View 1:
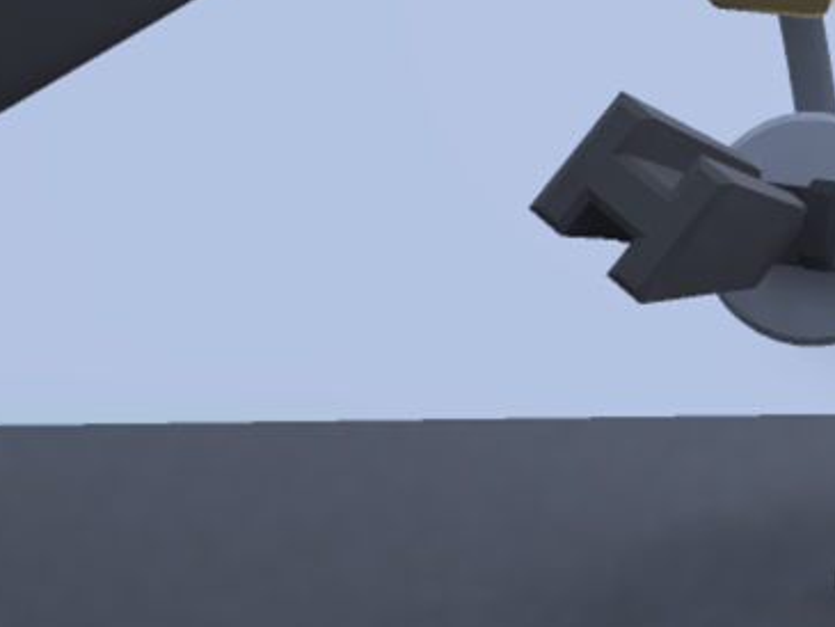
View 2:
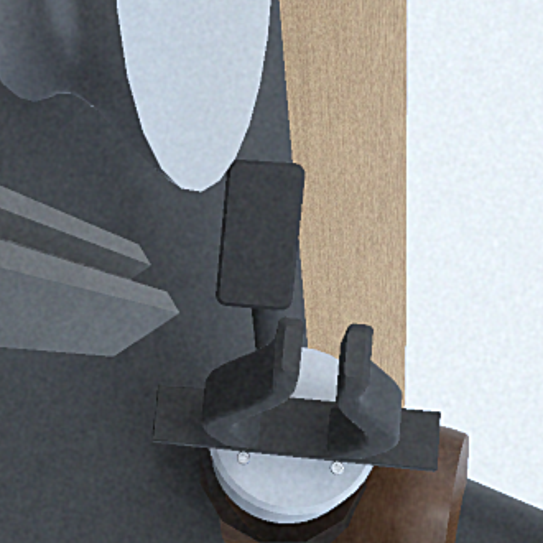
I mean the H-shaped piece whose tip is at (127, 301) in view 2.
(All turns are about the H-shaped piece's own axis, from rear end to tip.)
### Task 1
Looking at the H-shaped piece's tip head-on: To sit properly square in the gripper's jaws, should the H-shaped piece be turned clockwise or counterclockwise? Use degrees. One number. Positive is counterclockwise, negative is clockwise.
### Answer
31

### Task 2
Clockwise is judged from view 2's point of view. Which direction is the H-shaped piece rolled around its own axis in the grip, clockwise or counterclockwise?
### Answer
counterclockwise

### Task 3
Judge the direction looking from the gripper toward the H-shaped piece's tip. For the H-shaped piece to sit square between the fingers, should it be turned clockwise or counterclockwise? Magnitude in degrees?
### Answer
clockwise, 31°

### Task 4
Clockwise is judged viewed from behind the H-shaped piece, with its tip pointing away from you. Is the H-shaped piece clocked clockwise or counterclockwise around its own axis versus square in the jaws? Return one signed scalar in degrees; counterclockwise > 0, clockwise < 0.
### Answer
31
